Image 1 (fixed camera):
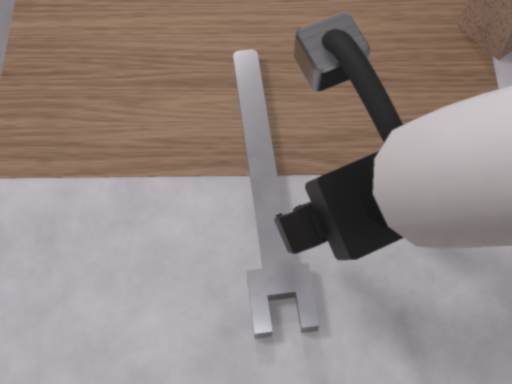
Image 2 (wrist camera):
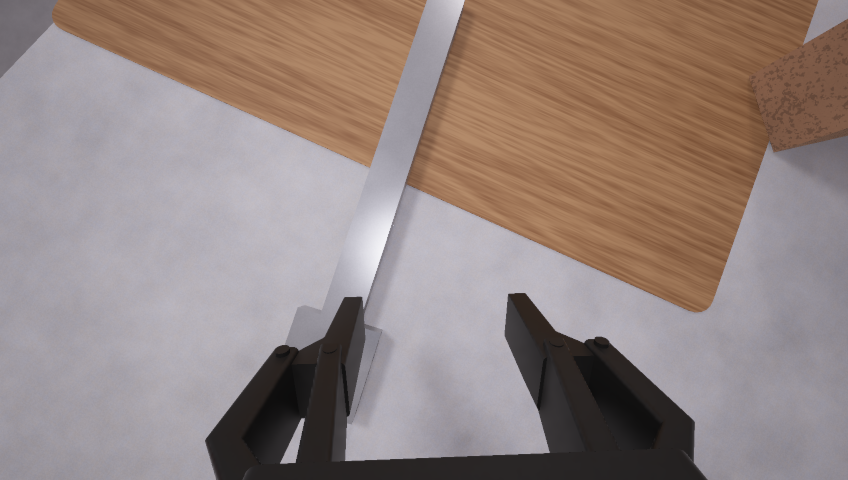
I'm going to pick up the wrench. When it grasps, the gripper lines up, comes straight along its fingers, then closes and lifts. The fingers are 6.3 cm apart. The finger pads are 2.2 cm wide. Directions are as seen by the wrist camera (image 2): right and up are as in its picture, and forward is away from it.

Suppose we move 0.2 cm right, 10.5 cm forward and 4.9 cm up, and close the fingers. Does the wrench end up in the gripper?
No
